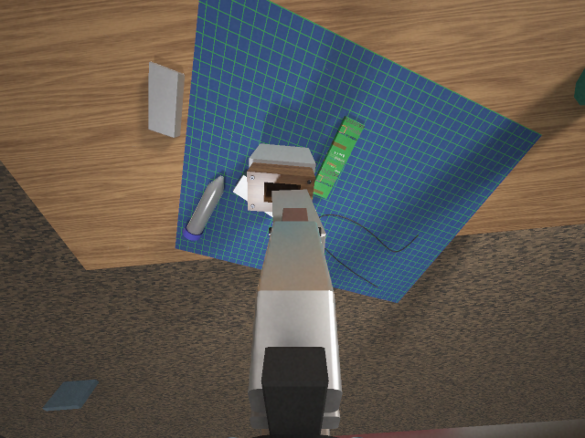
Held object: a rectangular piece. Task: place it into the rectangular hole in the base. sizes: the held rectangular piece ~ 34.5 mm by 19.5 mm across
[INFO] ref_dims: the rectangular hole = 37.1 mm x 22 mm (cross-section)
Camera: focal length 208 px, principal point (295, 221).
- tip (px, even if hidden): (289, 198)
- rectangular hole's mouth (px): (281, 193)
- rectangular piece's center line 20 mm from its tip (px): (291, 207)
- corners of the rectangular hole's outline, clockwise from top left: (264, 182), (300, 184), (298, 204), (263, 202)
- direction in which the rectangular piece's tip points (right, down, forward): [-0.11, -0.50, 0.86]
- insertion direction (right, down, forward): [-0.02, -0.49, 0.87]
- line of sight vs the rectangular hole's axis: 22 degrees

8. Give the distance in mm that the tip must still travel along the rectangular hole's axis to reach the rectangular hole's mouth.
Can't tell exactly at this size: probably 3 to 26 mm. A closer look would help.

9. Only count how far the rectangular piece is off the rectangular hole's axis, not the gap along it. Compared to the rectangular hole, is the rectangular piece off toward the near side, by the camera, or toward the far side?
Toward the far side, 1.9 mm.

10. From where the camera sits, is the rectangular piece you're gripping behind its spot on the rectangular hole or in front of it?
Behind

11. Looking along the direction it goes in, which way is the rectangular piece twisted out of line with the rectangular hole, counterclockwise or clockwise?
It's twisted 5° counterclockwise out of line.

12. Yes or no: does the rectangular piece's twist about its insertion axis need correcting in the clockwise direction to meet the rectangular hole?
Yes

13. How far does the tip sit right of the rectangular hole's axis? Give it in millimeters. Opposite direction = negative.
7.9
